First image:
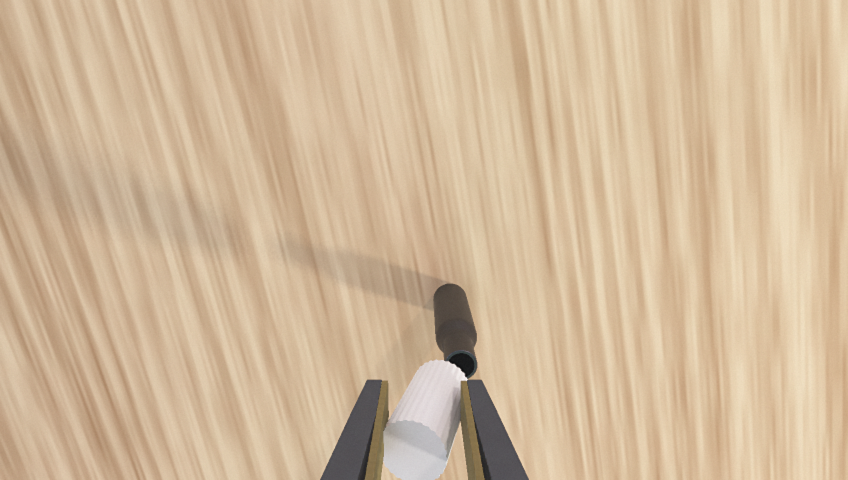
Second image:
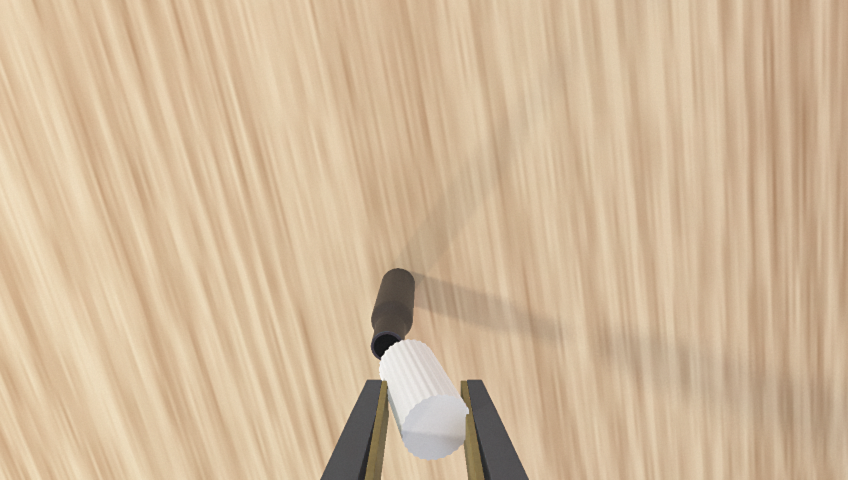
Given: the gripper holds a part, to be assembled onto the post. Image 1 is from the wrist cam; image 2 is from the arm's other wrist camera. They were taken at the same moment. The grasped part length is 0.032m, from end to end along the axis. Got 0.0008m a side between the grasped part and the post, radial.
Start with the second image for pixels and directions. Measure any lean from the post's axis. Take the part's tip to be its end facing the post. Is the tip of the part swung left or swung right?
It's swung left.
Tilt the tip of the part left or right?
Right
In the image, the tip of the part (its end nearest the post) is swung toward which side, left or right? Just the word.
left
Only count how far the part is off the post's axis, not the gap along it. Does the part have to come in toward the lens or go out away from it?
out
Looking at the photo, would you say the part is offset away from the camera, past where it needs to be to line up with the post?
No
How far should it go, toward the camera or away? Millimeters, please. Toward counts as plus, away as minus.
-1 mm
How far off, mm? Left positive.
-7 mm
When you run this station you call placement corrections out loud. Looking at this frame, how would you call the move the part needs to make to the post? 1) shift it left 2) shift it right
1
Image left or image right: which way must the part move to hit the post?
Image left
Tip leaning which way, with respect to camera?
Away from the camera.
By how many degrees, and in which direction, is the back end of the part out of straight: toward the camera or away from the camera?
2°, toward the camera
